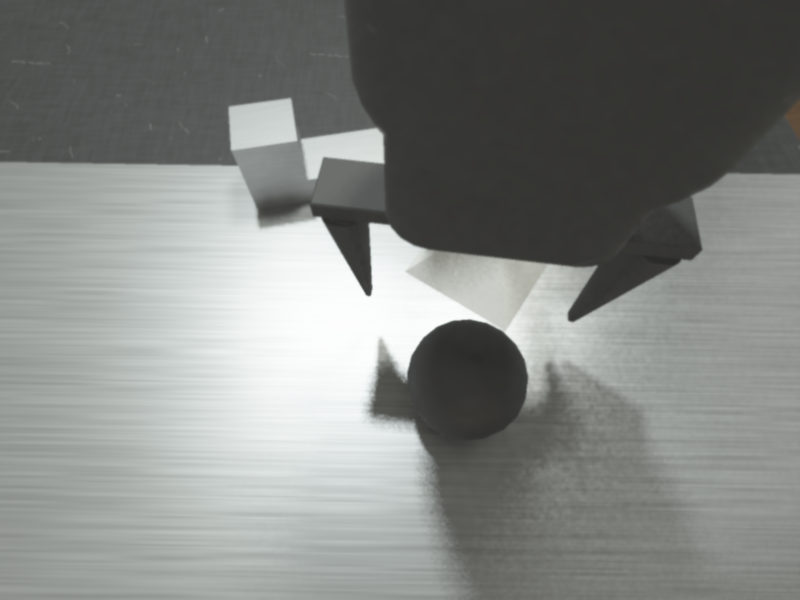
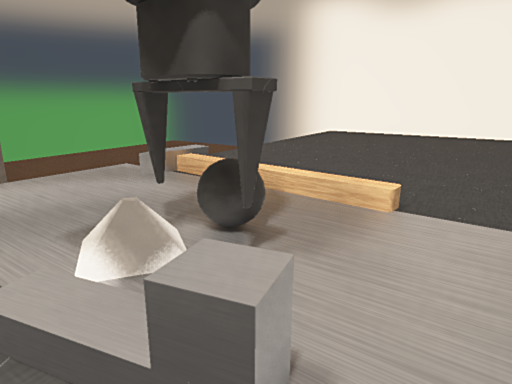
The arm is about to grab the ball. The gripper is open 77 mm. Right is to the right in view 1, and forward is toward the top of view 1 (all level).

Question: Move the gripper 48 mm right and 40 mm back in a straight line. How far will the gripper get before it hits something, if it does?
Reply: About 27 mm
